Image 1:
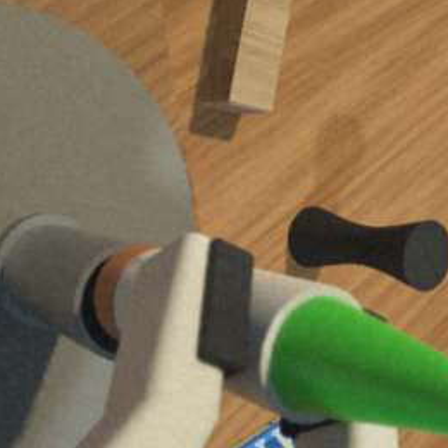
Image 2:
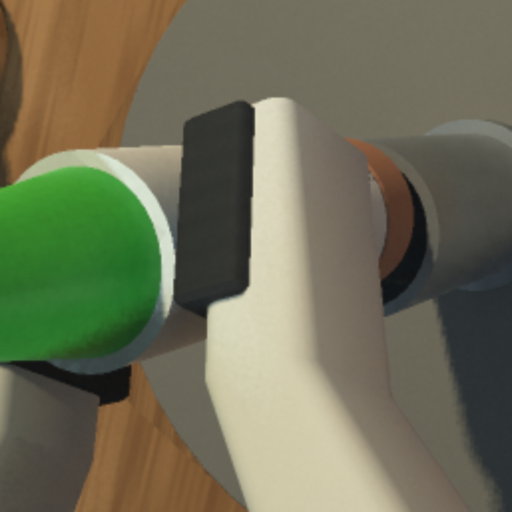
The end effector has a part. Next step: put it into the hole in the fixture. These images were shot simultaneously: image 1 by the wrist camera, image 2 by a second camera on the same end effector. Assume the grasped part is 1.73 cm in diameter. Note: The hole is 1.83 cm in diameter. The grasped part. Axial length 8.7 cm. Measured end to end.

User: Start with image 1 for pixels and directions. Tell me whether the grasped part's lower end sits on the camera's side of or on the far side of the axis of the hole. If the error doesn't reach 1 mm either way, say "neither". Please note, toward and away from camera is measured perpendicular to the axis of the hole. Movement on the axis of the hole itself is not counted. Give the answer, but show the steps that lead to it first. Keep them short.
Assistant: Image 1: leading end at (137, 293), hole at (129, 303)
Image 2: leading end at (345, 213), hole at (352, 230)
Let g be the gap along the axis, d the offset away from image 1's camera, and s the offset downward in image 1
s ≈ -2.0 mm
In image 1 it looks 0.7 mm out along the axis: 0.47 g + 0.88 d + 0.01 s = 0.7
In image 2 it looks 0.3 mm out along the axis: 0.42 g - 0.9 d - 0.08 s = 0.3
Solving: g = 1.0 mm, d = 0.3 mm
Answer: neither

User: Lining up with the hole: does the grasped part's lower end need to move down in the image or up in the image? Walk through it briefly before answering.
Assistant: Leading end at (137, 293), hole at (129, 303)
Gap along the axis ≈ 1.0 mm
Pushed straight in, it lands at (134, 292)
Its miss has a component of 11.9 px up in the image
Scale that way ≈ 5.79 px/mm
Offset = 11.9 / 5.79 = 2.1 mm
Answer: down
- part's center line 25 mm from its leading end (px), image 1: (214, 320)
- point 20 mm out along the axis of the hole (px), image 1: (187, 325)
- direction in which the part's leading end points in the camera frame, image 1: [-0.70, -0.16, 0.70]
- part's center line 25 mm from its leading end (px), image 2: (235, 233)
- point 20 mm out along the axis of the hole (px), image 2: (269, 248)
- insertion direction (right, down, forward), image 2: [0.43, -0.05, 0.90]
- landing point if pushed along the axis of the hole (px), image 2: (349, 212)
